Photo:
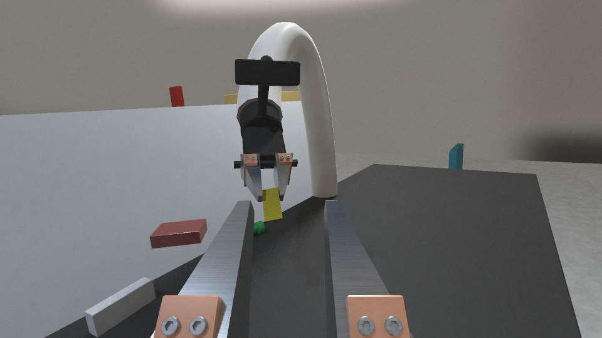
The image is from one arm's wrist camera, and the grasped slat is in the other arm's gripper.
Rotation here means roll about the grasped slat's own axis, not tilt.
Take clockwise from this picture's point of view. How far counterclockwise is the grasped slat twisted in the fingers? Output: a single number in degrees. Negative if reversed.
+12
